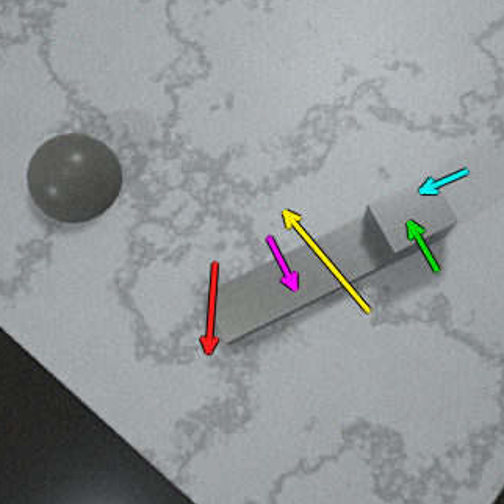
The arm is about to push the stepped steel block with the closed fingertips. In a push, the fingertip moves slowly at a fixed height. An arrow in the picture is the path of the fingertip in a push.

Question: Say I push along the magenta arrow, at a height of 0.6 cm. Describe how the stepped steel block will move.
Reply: It slides, and turns counterclockwise by about 20° (seen from above).

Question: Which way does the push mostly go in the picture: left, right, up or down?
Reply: down

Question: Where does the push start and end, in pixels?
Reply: From (269, 238) to (294, 287)
